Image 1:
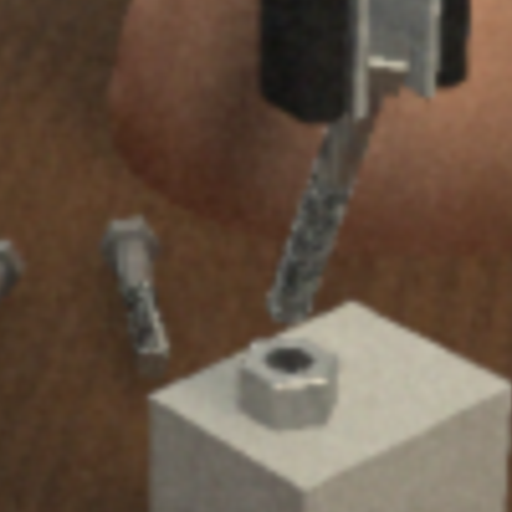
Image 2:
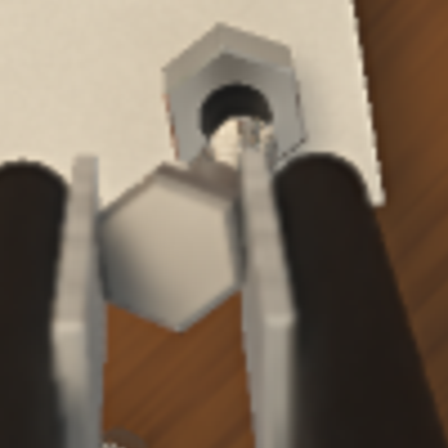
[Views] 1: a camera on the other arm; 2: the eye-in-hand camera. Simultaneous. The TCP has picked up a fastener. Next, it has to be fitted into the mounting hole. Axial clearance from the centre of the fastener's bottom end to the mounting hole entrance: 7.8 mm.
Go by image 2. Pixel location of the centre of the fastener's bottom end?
(246, 148)

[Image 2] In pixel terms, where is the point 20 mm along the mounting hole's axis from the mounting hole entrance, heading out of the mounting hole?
(247, 202)

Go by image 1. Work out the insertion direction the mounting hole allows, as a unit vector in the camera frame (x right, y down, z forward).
[0.06, 0.91, 0.42]

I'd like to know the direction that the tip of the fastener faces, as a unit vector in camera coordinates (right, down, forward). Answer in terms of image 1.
[-0.19, 0.84, 0.51]

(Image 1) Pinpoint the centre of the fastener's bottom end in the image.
(286, 312)

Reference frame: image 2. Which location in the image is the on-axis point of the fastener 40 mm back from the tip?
(174, 244)

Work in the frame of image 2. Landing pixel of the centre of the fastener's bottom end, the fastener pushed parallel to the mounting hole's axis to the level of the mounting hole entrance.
(242, 118)

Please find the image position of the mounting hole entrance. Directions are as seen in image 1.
(289, 360)

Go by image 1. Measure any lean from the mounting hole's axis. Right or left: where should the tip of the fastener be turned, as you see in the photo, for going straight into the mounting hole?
right

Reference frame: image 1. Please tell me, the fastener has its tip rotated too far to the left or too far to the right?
Too far to the left.

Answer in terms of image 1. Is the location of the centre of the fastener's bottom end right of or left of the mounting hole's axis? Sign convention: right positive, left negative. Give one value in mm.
-0.5

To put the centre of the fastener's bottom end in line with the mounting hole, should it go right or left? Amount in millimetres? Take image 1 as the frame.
Right, 0.5 mm

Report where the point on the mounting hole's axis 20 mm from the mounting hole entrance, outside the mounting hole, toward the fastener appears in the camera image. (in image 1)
(291, 232)

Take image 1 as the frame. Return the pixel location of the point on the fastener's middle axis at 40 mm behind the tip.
(371, 66)

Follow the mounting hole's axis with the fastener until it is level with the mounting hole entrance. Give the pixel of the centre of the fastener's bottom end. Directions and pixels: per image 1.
(285, 361)

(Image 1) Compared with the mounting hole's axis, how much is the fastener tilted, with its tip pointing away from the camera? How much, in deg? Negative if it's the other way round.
4

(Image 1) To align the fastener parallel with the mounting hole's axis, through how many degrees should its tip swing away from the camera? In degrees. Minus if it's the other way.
-4

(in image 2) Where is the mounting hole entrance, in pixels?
(235, 118)
